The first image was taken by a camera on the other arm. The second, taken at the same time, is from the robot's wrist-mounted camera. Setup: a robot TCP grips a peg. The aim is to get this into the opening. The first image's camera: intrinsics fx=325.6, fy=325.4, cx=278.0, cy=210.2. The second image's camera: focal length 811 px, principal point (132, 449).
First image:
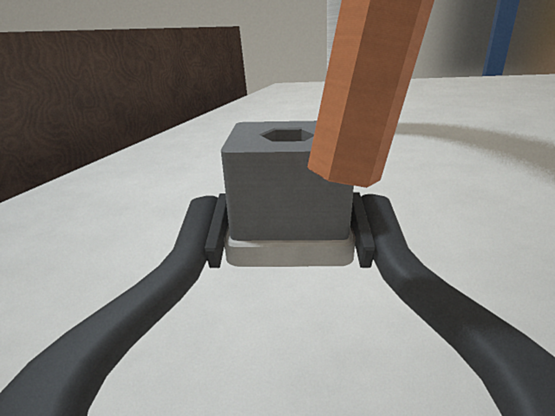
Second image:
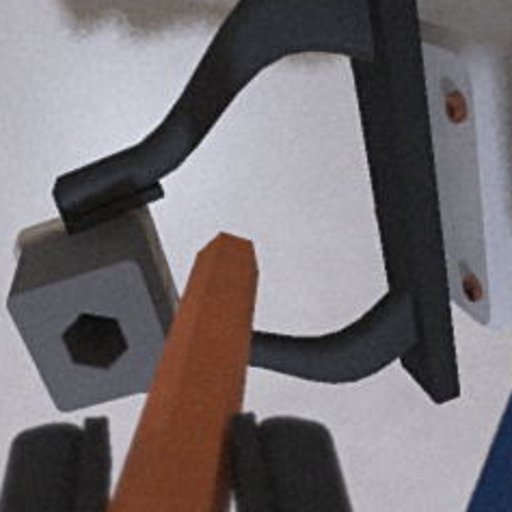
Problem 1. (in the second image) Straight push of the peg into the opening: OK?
Not yet. Tilt the peg's back end 8 degrees right and 8 degrees away from the camera, pivoting on its leading end. Roll it 3 degrees counterclockwise, as seen from its back end. Move the peg 23.4 mm left and 15.7 mm away from the camera. Then guide it straight in.
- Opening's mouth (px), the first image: (288, 134)
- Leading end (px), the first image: (343, 175)
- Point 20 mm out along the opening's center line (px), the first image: (287, 31)
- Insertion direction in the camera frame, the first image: [0.02, 0.88, 0.48]
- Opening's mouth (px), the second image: (94, 342)
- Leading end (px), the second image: (228, 262)
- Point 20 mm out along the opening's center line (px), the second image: (87, 406)
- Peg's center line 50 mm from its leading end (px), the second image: (197, 395)
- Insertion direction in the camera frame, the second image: [0.02, -0.63, 0.78]
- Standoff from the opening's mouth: 1.1 mm
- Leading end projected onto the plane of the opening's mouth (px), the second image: (227, 259)
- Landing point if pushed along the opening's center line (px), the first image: (343, 182)
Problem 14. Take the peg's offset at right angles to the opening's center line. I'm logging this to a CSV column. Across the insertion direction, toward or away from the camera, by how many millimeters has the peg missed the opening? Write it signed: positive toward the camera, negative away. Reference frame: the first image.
26.4
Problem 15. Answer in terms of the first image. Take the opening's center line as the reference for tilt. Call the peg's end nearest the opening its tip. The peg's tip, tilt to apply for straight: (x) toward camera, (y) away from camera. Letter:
y
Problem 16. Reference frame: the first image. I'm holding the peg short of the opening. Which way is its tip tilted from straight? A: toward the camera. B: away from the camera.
A
